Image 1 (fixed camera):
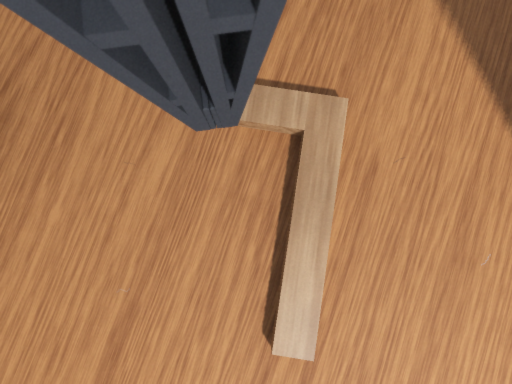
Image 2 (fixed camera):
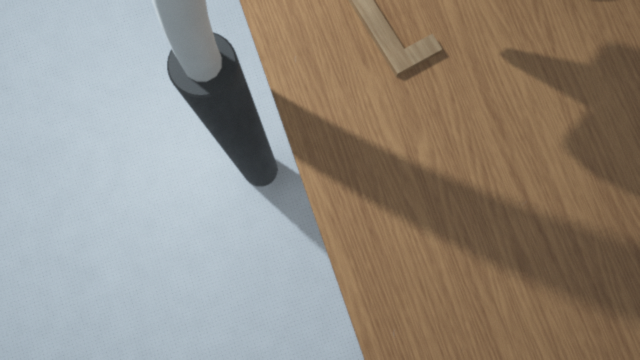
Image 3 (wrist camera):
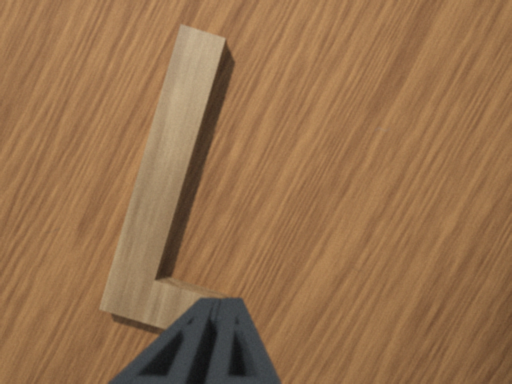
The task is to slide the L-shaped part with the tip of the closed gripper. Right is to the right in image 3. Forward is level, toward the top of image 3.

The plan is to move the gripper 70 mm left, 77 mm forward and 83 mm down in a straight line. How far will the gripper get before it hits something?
All the way
